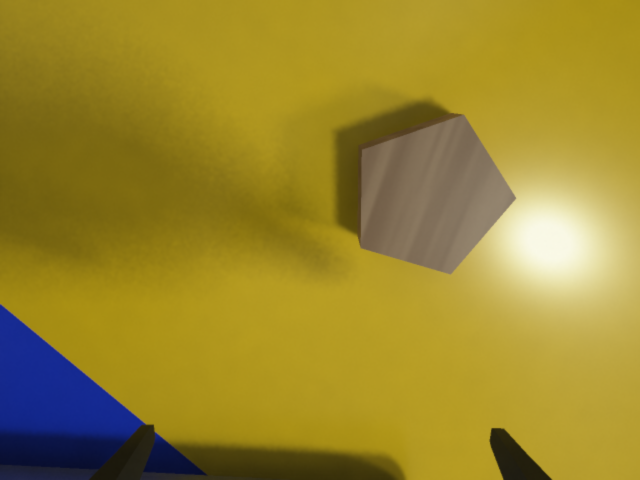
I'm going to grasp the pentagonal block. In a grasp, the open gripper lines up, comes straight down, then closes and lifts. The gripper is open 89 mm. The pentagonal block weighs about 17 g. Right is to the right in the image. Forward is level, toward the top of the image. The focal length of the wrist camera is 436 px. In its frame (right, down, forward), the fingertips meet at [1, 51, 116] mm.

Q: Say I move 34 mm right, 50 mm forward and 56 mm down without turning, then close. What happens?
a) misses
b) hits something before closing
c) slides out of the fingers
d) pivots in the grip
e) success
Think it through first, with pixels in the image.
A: Open fingertips: [291, 197] and [546, 200]
Their height above the table: 8 mm
Way in: clear.
The fingers overlap it by 6 mm from their tips.
Width at the pads: 51 mm
Once gripped, the pads press on it head-on.
Weight: about 17 g
Center of mass: [425, 195], 2 mm horizontally from the middle of where it's gripped
The pads can hold that.
Answer: e
